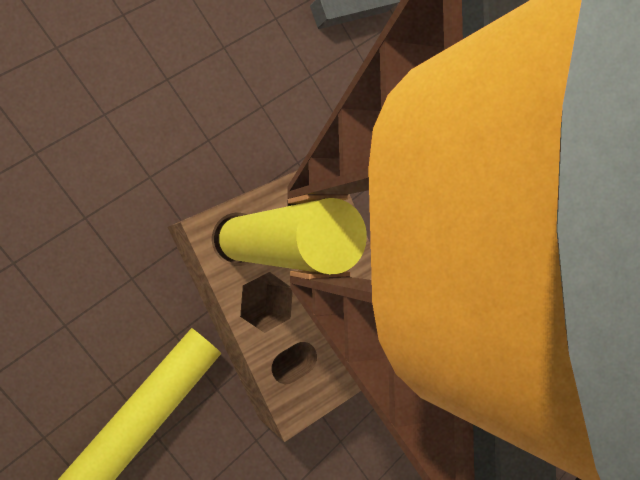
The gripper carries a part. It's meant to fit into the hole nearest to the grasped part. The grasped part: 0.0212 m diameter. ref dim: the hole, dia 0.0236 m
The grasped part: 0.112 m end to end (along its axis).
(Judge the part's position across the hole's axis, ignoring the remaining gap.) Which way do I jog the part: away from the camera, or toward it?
away

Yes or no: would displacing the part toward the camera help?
No

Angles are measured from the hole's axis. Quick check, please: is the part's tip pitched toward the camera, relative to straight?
No

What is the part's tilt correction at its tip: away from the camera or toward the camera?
The tip needs 3° toward the camera.

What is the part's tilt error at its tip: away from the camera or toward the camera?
The tip is off by 3° away from the camera.
